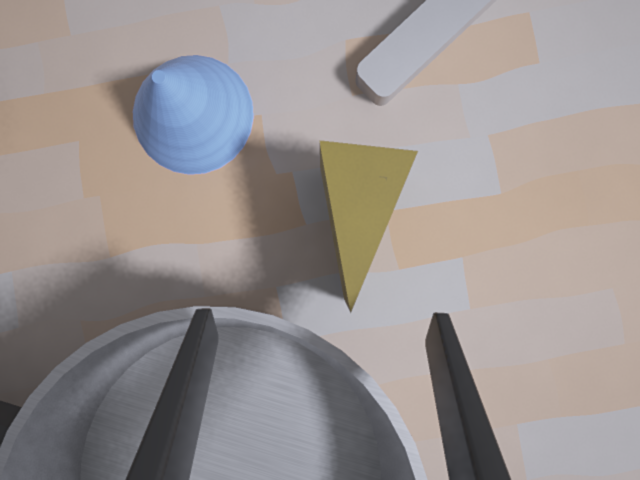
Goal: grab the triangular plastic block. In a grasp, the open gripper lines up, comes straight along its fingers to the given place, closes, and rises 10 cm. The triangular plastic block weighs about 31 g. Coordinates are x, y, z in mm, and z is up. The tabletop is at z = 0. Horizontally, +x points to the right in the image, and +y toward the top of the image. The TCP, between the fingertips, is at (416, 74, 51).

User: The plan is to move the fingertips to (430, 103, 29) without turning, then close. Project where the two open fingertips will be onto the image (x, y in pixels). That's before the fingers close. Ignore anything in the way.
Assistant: (272, 228) and (452, 231)

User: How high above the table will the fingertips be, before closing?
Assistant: 29 mm

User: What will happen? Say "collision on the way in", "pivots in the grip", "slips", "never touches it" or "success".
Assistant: success
